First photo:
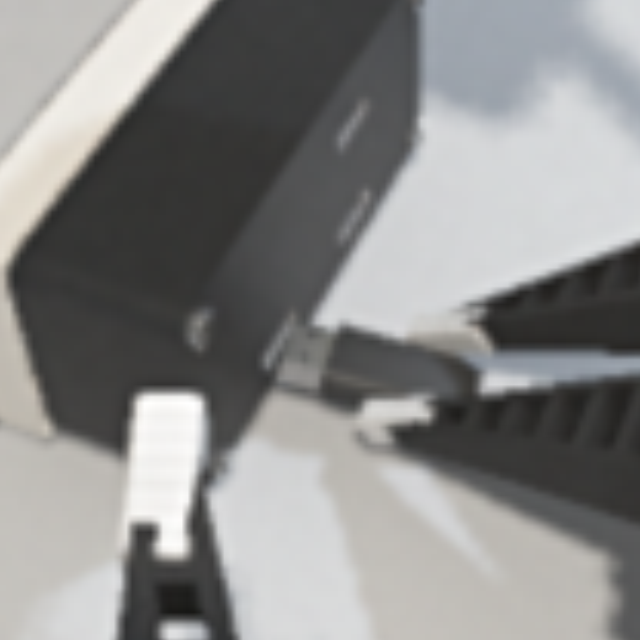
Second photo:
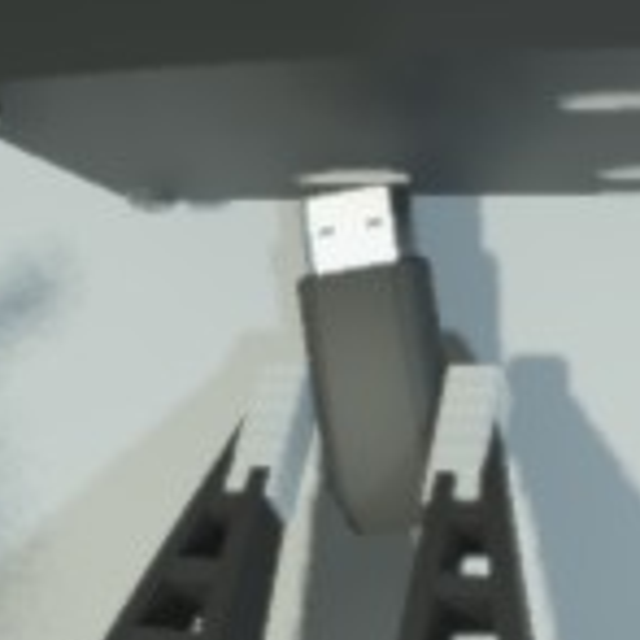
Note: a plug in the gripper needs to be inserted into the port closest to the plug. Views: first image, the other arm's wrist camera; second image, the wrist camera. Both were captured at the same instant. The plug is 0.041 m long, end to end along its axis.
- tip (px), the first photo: (287, 346)
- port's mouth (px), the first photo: (280, 338)
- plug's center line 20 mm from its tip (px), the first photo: (380, 373)
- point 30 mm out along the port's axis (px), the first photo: (415, 384)
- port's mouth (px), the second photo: (347, 177)
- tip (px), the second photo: (351, 193)
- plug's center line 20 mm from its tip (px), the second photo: (375, 358)
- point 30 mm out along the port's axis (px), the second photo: (334, 430)
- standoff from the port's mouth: 2 mm
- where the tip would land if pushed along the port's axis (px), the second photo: (352, 181)
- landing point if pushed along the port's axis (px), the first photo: (280, 344)
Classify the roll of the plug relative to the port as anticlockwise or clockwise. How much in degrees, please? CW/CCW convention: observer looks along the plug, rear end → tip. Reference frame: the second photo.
1° anticlockwise
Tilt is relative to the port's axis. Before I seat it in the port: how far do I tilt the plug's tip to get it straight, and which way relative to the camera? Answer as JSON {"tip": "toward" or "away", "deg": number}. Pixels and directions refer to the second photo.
{"tip": "away", "deg": 4}
